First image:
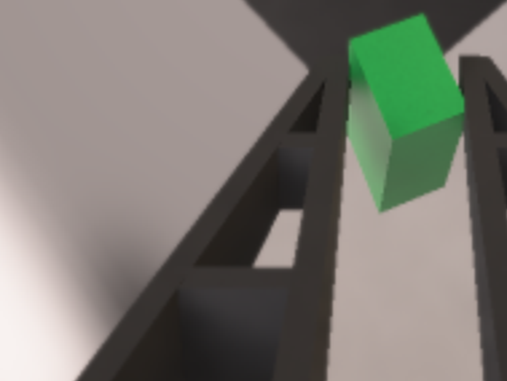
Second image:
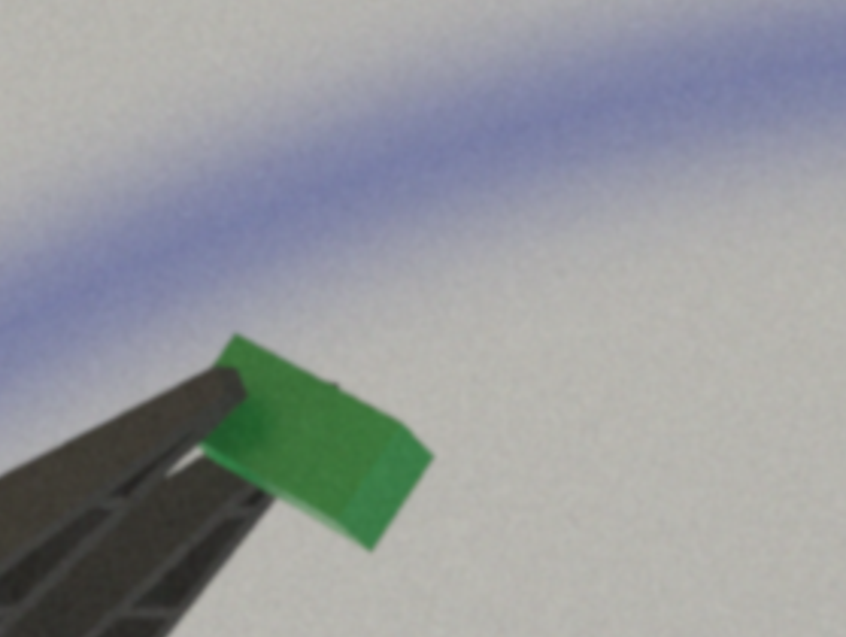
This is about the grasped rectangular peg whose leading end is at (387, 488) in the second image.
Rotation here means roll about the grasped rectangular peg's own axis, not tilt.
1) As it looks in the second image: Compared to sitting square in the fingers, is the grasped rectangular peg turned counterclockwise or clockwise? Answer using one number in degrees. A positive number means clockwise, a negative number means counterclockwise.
+23
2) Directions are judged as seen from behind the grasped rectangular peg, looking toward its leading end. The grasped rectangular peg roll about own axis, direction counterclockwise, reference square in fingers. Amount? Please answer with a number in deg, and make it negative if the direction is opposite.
+23
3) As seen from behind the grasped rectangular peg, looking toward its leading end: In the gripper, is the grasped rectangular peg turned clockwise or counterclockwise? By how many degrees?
23° counterclockwise
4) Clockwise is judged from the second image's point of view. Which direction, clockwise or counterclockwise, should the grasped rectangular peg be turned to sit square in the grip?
counterclockwise
